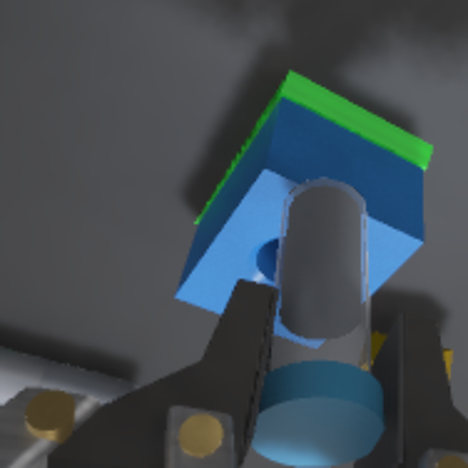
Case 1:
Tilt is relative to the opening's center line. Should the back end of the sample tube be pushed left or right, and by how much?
Left, 3.8°
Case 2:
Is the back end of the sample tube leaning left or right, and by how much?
Right, 3.8°
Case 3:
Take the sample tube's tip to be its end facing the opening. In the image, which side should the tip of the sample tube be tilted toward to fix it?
Right
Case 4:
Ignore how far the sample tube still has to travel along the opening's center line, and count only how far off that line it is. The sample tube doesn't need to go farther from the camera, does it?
Yes, it does.
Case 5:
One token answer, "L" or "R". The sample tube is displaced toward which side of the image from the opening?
R
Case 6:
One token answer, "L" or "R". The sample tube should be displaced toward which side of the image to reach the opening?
L
